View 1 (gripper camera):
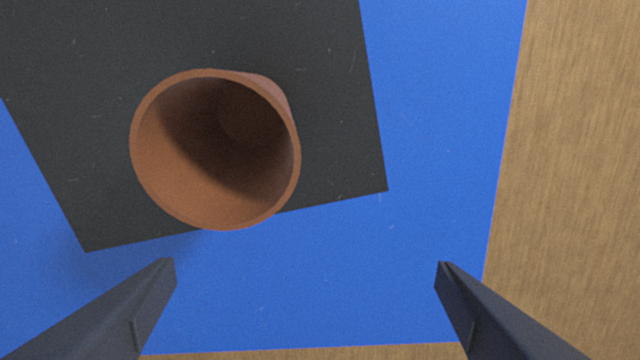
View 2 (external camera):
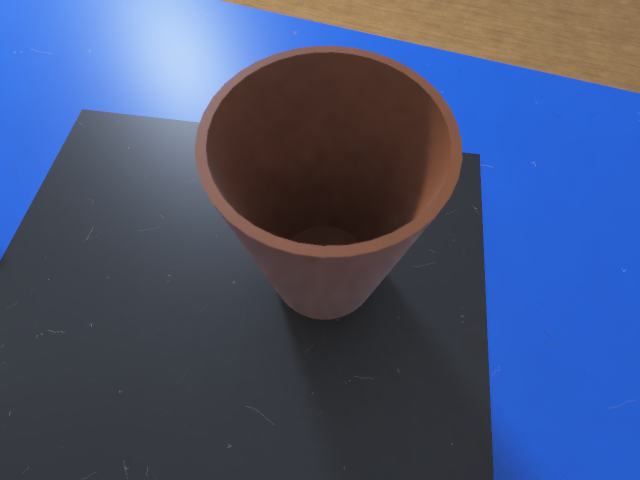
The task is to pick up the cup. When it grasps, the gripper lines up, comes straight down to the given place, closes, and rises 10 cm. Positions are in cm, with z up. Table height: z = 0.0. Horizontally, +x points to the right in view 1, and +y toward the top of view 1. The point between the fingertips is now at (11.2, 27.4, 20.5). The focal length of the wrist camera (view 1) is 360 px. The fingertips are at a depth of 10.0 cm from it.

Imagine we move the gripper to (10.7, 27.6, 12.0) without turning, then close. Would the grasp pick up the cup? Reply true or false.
false

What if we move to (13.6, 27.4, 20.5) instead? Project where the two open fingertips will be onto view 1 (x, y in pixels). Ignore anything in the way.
(260, 269) and (517, 272)

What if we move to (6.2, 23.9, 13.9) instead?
(129, 250) and (280, 252)

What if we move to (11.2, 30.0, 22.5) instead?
(122, 219) and (480, 225)

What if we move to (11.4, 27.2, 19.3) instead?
(196, 252) and (427, 255)
